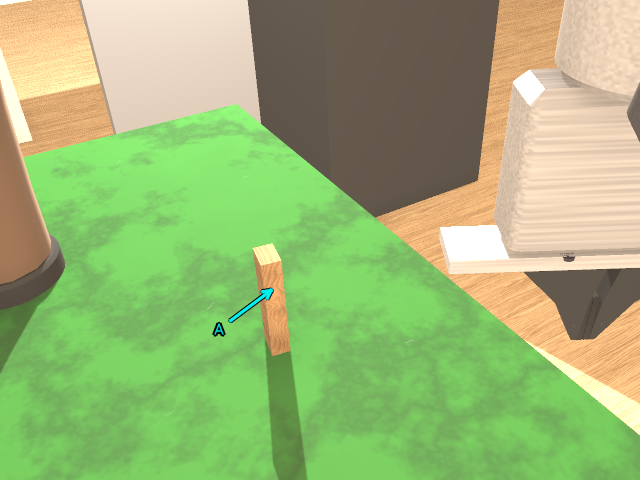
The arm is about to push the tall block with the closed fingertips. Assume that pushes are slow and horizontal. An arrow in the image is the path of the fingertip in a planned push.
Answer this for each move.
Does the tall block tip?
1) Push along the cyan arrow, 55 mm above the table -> Yes.
